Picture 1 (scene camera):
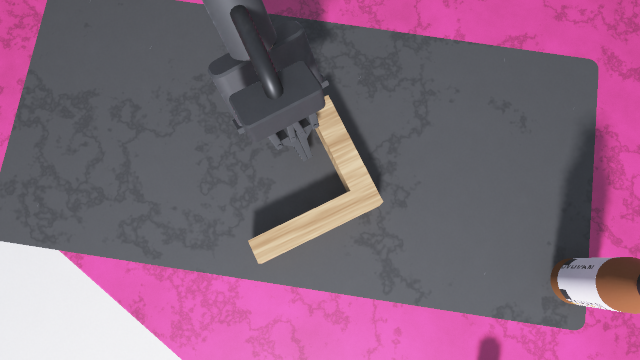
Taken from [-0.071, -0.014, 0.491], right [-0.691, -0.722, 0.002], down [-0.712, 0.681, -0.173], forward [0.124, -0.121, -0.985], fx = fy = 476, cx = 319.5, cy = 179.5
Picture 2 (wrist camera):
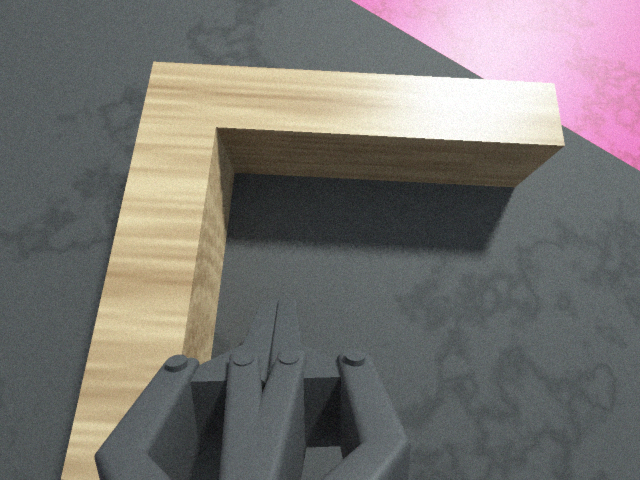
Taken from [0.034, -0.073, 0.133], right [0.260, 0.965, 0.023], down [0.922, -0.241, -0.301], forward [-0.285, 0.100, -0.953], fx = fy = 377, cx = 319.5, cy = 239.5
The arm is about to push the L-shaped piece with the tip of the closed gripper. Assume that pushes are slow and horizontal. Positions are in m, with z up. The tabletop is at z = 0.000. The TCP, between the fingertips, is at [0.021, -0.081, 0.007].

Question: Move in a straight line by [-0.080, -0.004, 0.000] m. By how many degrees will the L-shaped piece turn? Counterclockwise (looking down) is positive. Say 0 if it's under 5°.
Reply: -27
